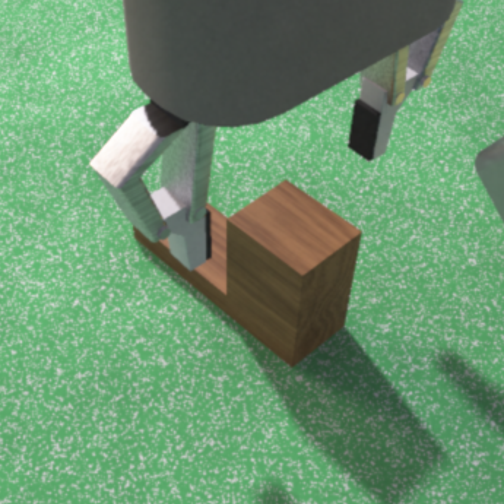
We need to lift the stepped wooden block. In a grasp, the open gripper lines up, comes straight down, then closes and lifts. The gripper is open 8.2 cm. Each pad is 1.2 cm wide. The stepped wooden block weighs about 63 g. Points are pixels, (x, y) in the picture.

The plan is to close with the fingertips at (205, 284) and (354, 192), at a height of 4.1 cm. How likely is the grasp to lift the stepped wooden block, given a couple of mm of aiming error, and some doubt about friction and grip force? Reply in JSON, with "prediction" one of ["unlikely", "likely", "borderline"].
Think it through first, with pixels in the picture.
Way in: clear.
The fingers overlap it by 1.8 cm from their tips.
Width at the pads: 3.3 cm
Once gripped, the pads press on it head-on.
Weight: about 63 g
Center of mass: (265, 267), 0.3 cm horizontally from the middle of where it's gripped
The pads can hold that.
Answer: {"prediction": "likely"}
